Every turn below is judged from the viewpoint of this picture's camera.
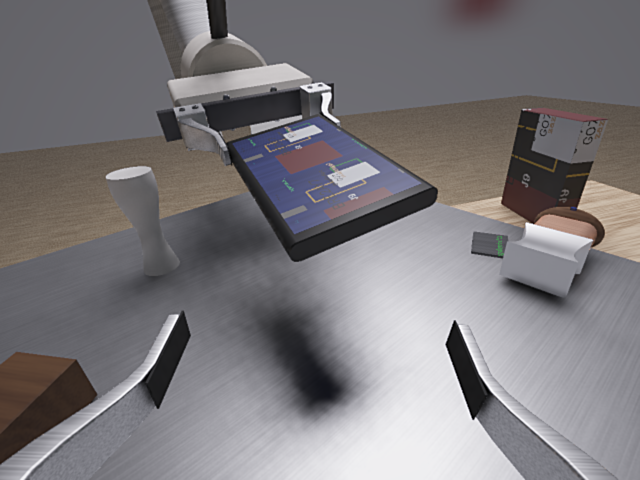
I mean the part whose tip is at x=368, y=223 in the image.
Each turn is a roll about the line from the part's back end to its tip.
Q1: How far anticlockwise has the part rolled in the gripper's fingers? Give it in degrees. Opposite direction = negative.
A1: 5.3
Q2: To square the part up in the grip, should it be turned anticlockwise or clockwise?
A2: clockwise
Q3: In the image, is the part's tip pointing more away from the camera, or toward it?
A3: toward
